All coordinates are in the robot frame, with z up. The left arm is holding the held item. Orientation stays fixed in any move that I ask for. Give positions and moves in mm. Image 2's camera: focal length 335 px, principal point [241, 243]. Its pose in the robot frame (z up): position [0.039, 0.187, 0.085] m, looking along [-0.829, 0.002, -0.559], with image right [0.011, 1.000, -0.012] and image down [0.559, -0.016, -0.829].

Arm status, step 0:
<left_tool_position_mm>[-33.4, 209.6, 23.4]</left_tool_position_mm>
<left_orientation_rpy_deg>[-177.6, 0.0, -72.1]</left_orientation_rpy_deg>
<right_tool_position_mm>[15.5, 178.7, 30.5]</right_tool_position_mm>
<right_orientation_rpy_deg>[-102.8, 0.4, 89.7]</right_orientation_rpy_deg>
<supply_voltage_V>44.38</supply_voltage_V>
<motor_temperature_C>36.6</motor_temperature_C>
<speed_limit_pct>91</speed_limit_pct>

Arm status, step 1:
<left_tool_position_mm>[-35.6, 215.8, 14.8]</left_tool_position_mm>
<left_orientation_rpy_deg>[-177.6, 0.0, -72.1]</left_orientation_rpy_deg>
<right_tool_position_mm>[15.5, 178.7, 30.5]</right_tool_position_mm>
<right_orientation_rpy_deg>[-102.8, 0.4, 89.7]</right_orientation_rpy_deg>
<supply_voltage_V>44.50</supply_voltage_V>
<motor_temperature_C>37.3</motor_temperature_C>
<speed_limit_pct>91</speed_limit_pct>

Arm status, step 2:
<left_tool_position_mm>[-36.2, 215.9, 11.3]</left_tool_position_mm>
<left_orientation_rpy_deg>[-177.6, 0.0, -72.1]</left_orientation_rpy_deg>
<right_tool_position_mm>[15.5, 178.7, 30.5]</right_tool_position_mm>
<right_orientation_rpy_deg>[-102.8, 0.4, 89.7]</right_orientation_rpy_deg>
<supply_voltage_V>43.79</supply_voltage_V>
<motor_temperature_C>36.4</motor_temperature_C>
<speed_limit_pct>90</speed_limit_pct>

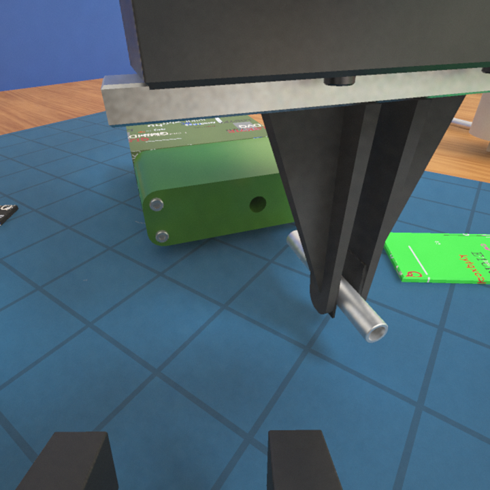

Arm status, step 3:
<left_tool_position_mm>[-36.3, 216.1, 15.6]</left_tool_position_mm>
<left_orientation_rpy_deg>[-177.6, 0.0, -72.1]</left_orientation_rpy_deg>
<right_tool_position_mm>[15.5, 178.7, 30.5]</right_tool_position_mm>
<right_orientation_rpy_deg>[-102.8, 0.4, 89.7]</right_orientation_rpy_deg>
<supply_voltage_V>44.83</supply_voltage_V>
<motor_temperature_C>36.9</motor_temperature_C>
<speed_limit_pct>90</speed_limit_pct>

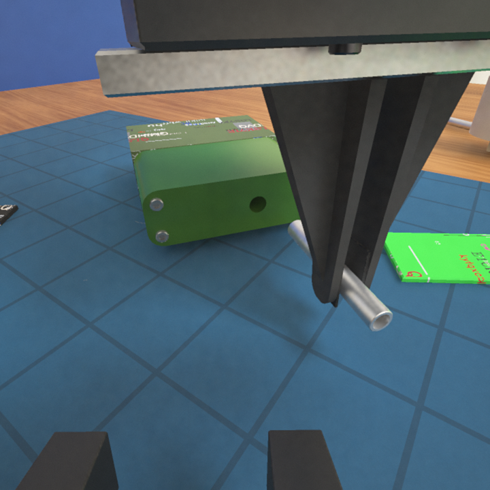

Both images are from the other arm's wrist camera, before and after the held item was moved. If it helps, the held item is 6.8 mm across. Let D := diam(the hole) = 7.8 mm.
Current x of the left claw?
-36.3 mm
